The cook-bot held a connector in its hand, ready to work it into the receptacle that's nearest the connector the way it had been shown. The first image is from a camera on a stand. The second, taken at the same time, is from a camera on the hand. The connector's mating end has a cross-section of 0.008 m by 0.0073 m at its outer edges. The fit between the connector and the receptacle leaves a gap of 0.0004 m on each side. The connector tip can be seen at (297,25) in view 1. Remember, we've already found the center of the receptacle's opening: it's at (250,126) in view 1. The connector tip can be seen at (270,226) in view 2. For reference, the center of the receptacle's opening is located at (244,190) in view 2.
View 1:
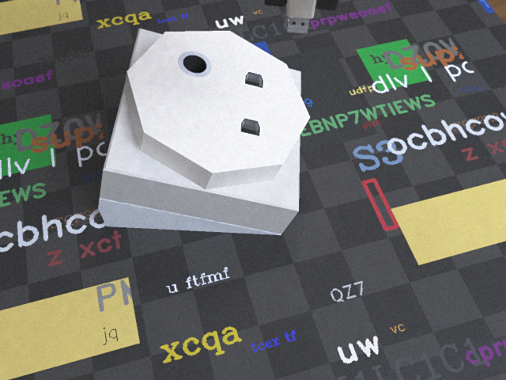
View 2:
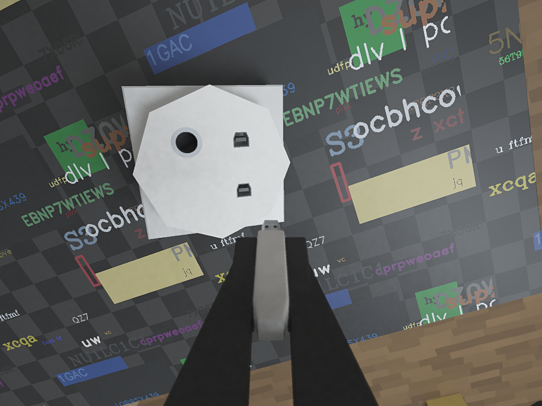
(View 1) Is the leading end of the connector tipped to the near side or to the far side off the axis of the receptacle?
Far side

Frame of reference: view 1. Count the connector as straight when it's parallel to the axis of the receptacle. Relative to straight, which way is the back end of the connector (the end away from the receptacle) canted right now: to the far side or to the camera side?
Camera side

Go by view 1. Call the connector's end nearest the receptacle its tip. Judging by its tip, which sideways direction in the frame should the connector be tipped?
Left

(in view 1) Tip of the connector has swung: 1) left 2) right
2

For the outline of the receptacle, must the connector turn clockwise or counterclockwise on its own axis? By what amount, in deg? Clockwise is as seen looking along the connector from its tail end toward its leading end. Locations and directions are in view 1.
0°

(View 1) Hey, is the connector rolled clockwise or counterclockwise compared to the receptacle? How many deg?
0°

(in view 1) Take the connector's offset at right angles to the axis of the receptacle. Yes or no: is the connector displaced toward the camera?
No

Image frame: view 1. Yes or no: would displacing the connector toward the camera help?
Yes
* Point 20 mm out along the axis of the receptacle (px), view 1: (262,101)
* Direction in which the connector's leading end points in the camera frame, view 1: [-0.01, 0.38, 0.92]
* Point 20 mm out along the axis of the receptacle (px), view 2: (250,199)
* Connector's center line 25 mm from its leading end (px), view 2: (270,264)
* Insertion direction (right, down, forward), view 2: [-0.27, -0.30, 0.91]
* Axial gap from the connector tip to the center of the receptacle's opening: 0.066 m
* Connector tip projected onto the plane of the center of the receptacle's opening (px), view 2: (243,188)
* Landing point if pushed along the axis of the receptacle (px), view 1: (250,124)

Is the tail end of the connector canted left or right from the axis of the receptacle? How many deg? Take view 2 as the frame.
15° left
